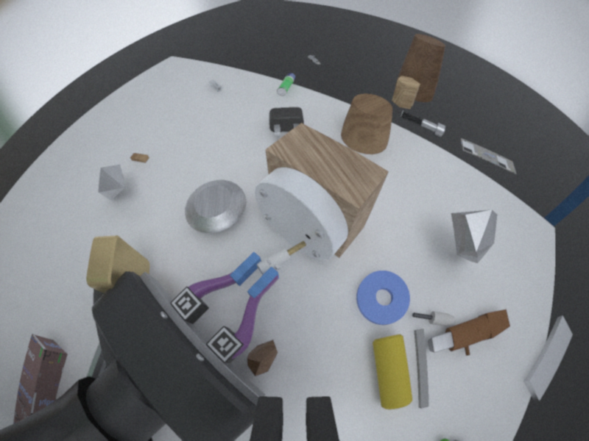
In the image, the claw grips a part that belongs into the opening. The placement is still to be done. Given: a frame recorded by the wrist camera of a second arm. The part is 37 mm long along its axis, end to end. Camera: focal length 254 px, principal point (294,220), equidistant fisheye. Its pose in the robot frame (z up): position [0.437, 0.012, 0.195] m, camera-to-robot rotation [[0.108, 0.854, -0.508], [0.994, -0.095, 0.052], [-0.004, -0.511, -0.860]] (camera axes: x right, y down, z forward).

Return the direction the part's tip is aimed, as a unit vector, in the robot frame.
[-0.47, 0.88, -0.06]
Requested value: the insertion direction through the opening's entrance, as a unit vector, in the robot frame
[-0.69, 0.73, 0.00]
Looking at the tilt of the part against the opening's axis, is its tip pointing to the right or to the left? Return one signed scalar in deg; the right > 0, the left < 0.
15
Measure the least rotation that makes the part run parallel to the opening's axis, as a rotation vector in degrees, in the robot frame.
[3, 3, 15]
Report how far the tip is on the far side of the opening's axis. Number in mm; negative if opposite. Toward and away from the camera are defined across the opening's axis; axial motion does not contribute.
5.5
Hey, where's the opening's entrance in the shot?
(308,236)
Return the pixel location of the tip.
(304,243)
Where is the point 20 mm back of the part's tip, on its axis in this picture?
(281,257)
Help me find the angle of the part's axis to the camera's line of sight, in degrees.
71
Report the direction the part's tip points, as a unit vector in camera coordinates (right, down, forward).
[0.82, -0.45, 0.34]
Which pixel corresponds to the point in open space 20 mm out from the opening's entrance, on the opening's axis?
(289,256)
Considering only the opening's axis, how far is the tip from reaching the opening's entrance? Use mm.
3.3 mm
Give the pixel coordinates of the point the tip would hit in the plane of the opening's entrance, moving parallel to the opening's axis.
(307,240)
